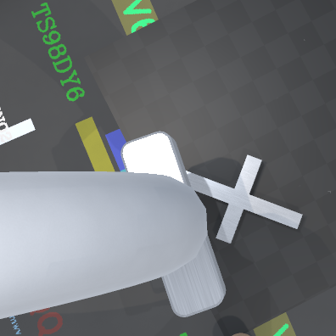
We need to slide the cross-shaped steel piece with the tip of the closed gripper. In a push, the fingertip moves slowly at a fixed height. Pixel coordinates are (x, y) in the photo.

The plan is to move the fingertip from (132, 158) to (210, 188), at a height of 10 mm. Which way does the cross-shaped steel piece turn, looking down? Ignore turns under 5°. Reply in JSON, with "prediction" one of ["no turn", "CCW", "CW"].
{"prediction": "no turn"}
